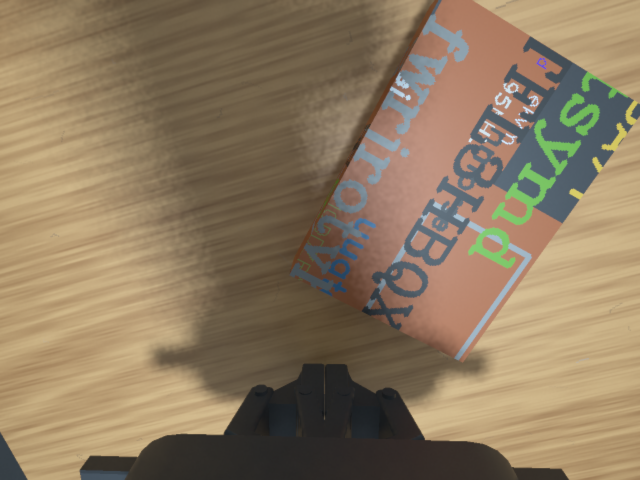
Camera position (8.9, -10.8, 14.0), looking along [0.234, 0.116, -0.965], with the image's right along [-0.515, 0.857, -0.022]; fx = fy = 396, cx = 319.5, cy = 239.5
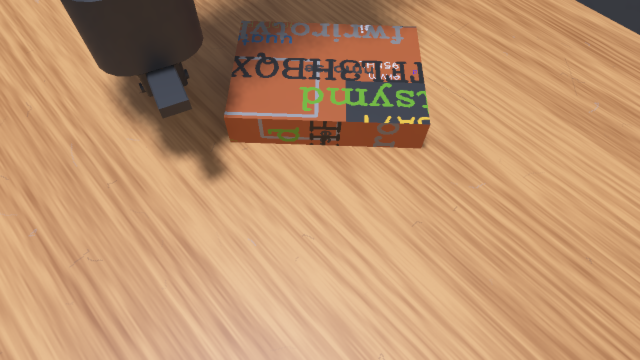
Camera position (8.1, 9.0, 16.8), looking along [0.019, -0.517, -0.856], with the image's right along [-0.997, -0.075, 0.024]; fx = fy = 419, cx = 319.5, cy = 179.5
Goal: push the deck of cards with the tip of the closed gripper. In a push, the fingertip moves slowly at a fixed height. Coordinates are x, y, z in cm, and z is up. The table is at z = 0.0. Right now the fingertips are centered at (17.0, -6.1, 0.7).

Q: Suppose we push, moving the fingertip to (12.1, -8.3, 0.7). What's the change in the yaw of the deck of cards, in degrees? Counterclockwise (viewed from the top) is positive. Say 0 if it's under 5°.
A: -9

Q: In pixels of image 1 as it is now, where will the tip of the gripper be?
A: (342, 253)

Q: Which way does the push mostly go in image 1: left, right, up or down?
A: up

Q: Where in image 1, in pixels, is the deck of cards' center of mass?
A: (447, 192)

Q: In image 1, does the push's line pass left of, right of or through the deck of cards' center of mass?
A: Left of it

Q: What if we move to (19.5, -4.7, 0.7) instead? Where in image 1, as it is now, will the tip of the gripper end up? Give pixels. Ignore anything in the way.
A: (320, 444)
